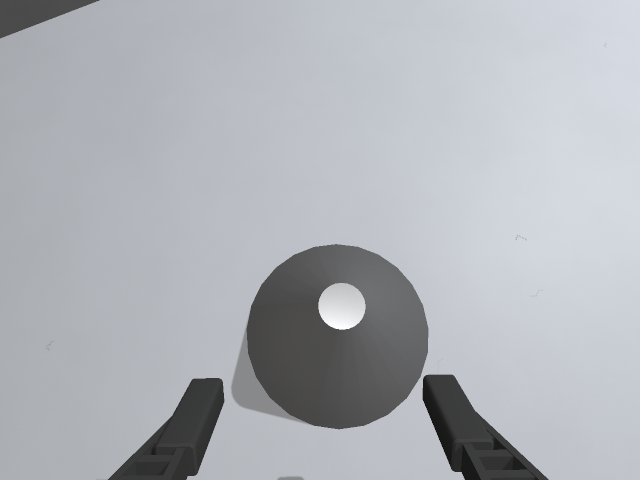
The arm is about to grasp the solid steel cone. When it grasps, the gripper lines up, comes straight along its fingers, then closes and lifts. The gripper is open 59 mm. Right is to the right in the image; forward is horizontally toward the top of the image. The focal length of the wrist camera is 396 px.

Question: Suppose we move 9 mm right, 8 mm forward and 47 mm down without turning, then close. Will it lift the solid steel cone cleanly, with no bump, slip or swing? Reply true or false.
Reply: false

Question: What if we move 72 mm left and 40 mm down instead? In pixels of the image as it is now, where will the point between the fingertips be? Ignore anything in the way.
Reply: (139, 391)

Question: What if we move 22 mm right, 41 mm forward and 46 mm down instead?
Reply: (371, 292)

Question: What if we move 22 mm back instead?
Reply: (323, 475)
